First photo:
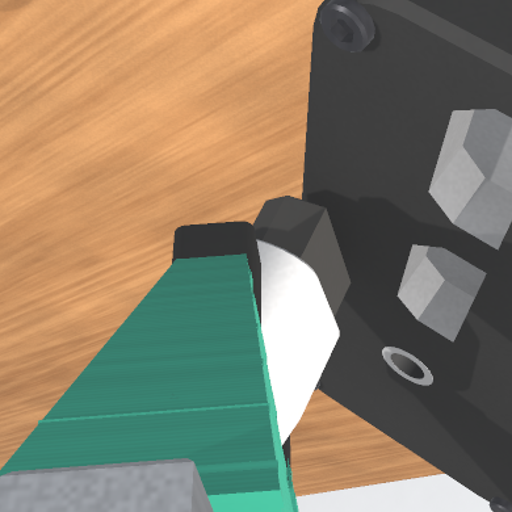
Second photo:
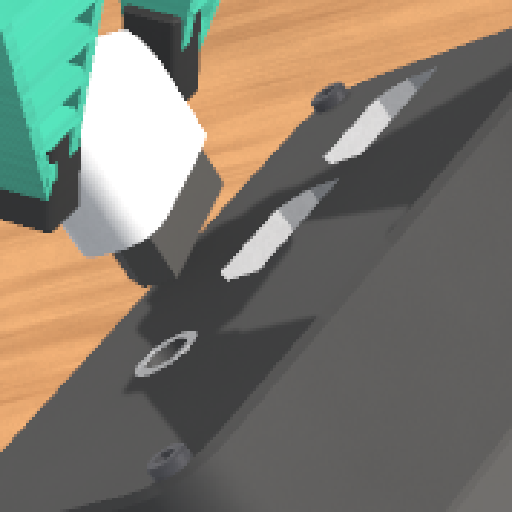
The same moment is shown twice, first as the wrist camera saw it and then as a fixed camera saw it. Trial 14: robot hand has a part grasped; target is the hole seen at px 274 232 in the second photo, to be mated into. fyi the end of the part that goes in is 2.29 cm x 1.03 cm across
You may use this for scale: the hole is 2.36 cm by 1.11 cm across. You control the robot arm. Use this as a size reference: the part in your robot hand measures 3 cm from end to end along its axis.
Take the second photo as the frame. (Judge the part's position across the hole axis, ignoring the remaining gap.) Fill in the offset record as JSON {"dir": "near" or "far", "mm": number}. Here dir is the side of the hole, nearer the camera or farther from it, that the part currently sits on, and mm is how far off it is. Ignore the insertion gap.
{"dir": "far", "mm": 15.7}
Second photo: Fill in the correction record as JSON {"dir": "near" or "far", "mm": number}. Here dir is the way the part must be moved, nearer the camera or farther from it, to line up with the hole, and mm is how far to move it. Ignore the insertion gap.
{"dir": "near", "mm": 15.7}
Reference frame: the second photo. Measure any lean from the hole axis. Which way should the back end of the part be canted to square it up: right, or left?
It should be canted left.
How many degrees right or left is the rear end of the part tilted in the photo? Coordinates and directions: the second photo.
2° right.
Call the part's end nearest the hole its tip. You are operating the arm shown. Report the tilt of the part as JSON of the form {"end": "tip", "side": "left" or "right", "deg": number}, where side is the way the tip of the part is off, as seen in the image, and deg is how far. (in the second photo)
{"end": "tip", "side": "left", "deg": 2}
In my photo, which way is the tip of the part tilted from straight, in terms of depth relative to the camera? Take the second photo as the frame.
Away from the camera
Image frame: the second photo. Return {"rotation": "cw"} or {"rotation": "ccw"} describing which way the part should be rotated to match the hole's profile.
{"rotation": "cw"}
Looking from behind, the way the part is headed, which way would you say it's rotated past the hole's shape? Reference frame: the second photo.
Counterclockwise.
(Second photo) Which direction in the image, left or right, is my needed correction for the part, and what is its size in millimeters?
Right, 12.8 mm
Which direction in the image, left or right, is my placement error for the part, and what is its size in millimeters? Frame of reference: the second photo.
Left, 12.8 mm
